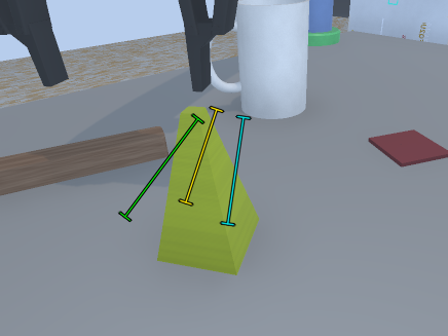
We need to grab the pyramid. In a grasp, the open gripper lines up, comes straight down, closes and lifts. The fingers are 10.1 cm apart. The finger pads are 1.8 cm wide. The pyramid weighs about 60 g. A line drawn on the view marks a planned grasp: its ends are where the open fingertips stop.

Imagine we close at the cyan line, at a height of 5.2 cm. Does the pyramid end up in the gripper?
No
